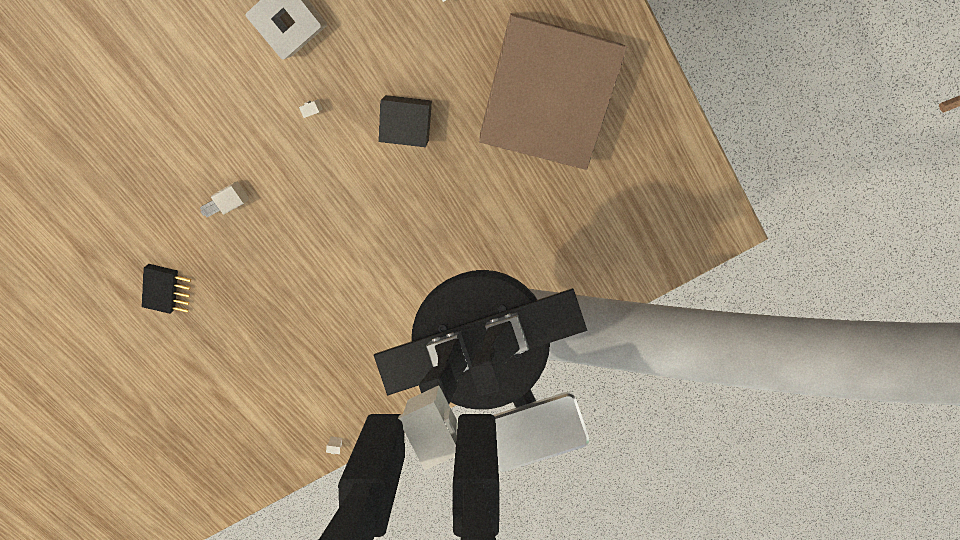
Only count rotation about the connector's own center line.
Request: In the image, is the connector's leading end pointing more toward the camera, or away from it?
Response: away

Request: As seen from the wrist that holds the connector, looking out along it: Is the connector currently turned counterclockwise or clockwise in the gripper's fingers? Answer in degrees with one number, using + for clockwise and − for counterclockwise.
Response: -25.8

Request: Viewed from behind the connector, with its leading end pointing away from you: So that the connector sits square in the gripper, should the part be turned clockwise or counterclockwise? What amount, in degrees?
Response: clockwise, 25.8°
